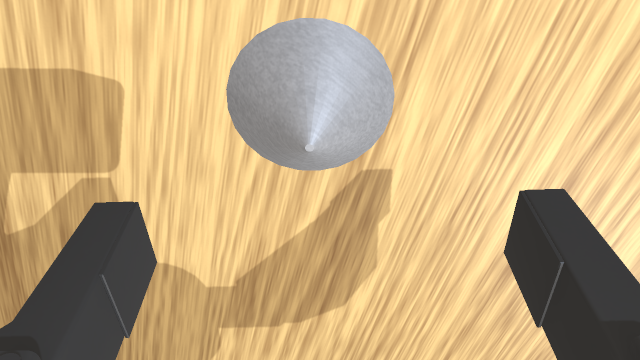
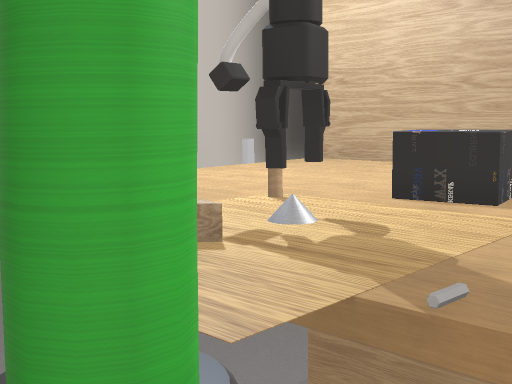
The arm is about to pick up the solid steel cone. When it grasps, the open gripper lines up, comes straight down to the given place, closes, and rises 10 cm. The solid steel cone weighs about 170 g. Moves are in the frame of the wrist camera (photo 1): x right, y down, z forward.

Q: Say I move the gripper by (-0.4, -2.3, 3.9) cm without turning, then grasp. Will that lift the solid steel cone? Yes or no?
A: No

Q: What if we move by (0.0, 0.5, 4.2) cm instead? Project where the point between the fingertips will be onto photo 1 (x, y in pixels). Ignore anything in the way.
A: (326, 230)

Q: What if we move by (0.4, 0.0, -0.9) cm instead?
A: (347, 232)
